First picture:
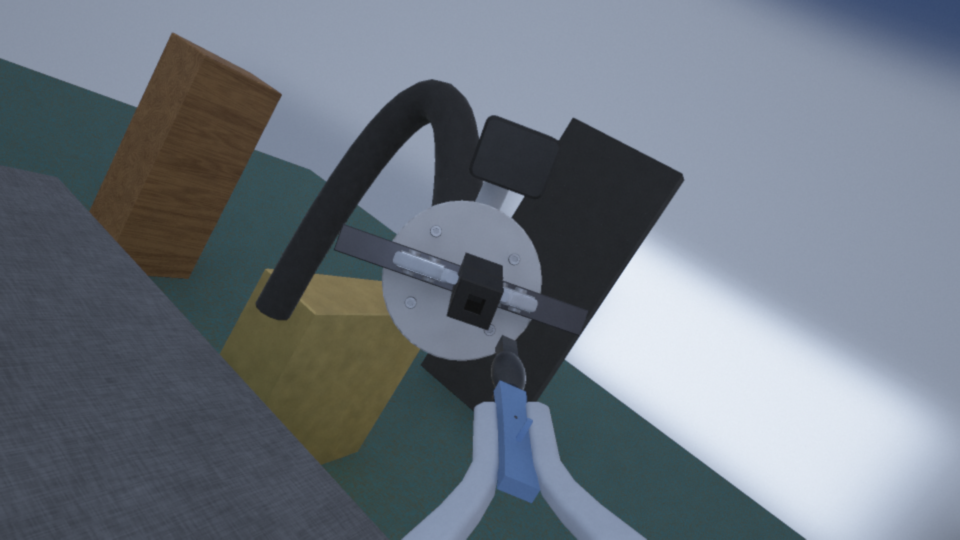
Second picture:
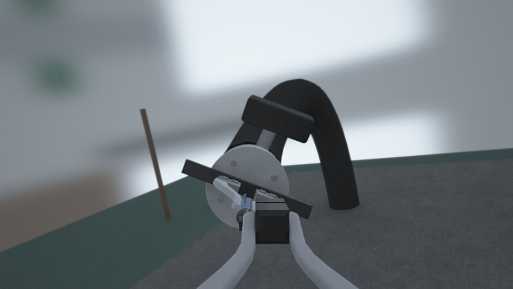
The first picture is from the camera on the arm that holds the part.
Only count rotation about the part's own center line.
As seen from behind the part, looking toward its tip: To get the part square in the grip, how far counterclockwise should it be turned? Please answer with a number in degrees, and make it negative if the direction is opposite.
26
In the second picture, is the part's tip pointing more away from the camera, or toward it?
toward
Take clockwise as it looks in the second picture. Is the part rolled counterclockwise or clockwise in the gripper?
counterclockwise
